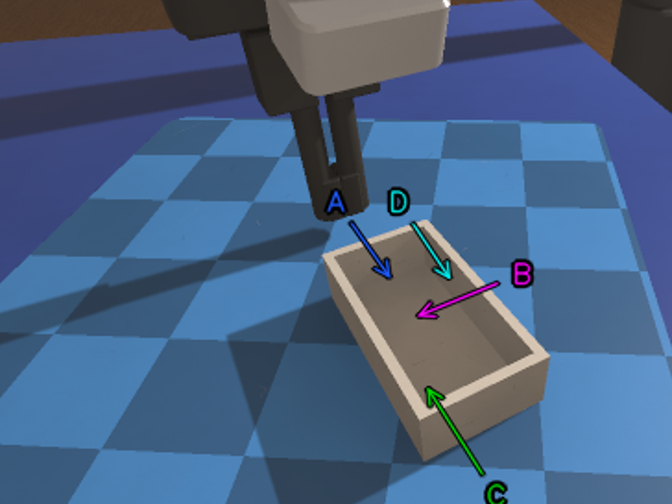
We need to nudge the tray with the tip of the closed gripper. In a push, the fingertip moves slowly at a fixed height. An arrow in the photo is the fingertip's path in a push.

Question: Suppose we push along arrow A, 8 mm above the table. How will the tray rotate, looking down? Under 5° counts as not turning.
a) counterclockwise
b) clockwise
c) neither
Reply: c
